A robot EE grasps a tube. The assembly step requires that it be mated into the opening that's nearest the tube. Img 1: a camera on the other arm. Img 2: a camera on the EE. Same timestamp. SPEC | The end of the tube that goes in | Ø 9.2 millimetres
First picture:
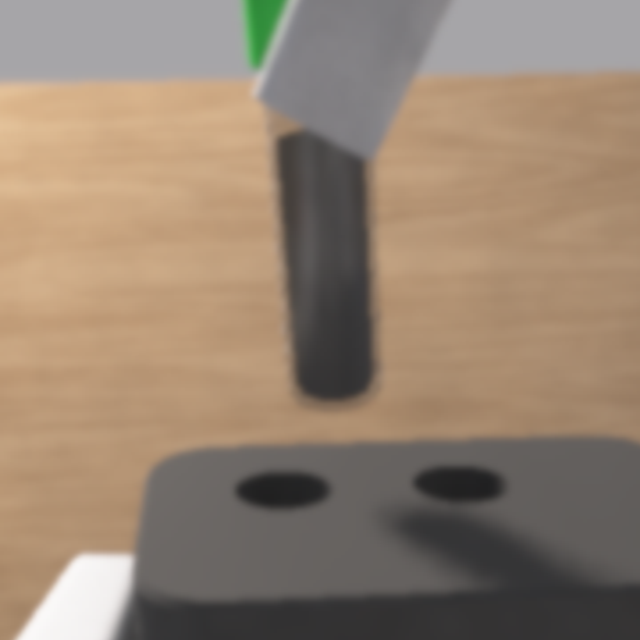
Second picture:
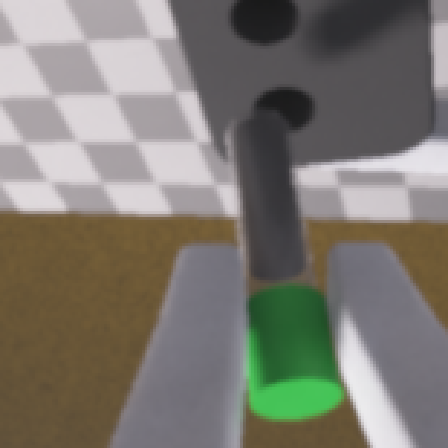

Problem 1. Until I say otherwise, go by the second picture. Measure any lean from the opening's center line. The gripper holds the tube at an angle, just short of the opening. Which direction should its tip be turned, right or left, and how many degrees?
Right, 8 degrees
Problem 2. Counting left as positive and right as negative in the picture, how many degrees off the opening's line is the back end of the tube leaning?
-8°
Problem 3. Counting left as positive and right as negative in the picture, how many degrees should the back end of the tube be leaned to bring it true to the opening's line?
8°
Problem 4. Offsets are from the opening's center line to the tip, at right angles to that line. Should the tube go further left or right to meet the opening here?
right
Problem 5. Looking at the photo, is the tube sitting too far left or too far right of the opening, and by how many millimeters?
Too far left, 4 mm
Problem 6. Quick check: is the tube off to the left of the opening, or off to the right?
It's off to the left.
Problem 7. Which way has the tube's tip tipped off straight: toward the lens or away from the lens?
Toward the lens, by 3°.
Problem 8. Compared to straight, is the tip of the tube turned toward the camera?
Yes
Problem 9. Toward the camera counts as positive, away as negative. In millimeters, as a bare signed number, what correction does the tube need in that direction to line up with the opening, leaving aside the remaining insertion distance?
-5
